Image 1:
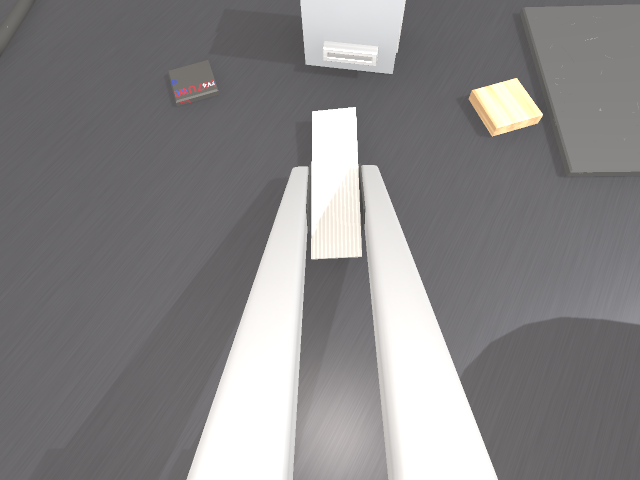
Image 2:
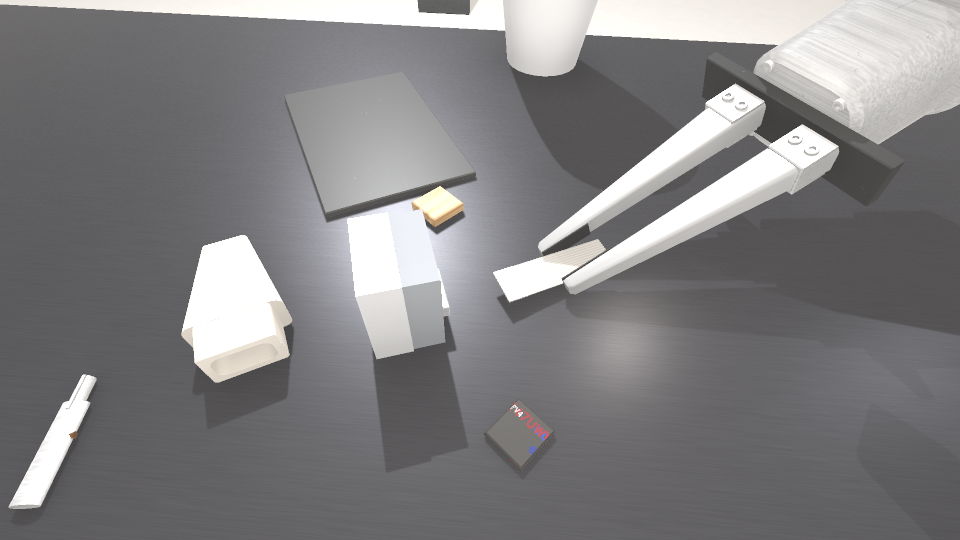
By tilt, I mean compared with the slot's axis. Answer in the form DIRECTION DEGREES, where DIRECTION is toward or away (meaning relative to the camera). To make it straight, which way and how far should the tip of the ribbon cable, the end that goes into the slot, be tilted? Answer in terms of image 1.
away 1.8
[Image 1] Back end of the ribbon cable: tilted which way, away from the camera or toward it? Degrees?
Away from the camera, 1.8°
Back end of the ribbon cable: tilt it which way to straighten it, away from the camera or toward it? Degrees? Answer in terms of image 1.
Toward the camera, 1.8°
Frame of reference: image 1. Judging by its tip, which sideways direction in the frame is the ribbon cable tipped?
Left
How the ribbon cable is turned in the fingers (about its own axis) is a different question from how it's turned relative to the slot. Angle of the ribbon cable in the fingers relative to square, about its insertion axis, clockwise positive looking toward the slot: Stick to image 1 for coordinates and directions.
-6.0°
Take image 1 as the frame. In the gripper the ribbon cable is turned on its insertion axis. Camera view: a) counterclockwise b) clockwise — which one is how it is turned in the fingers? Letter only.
a
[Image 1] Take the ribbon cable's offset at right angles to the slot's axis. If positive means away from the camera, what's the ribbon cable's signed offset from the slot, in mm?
+2.9 mm
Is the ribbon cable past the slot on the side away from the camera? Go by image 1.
Yes
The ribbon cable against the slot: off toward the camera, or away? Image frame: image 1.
away
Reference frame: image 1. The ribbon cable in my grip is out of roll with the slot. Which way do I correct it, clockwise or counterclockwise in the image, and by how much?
Clockwise, by 6.0°.
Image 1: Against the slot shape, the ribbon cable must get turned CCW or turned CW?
CW
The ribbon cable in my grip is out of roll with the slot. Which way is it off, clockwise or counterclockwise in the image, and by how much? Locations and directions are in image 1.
Counterclockwise, by 6.0°.
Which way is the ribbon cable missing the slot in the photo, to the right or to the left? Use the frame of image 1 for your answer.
It's missing it to the left.
